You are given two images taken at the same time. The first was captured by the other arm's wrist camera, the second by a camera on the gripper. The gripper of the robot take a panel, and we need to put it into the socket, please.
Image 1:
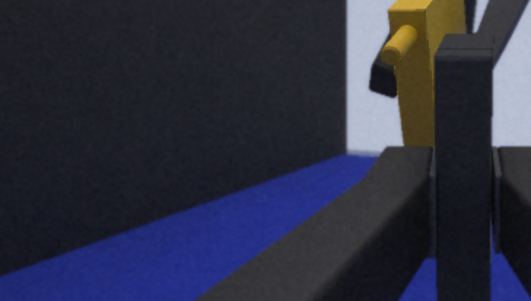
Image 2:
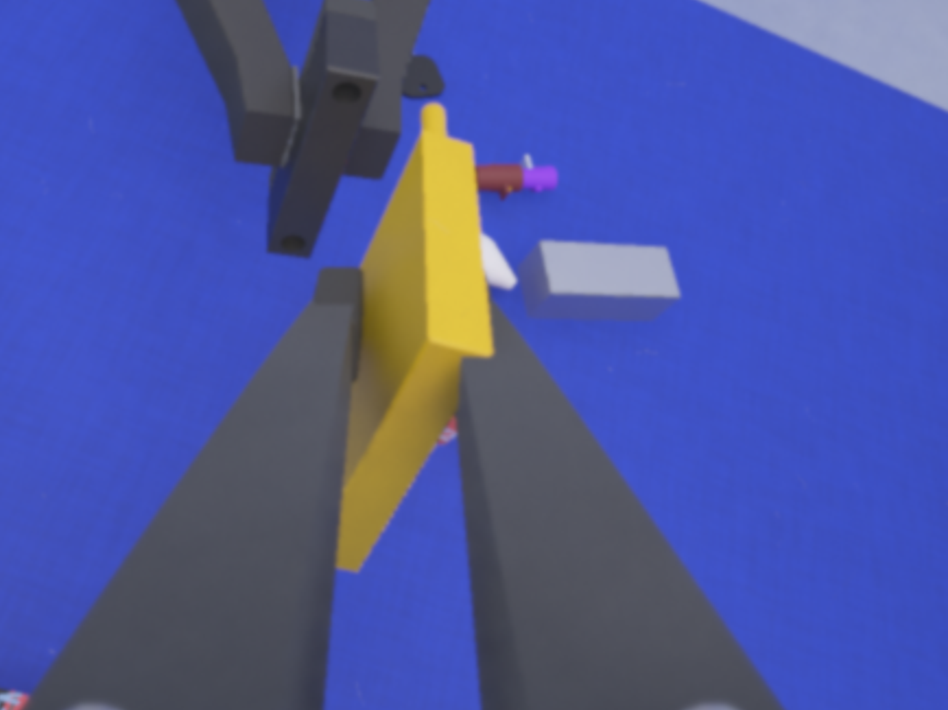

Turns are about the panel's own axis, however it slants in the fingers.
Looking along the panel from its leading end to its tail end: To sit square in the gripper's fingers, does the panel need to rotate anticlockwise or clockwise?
Clockwise

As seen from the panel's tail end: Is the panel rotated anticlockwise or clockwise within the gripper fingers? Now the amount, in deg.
Clockwise, 20°

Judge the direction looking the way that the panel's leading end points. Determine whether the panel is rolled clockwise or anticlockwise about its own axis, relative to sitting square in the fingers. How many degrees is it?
Clockwise, 20°
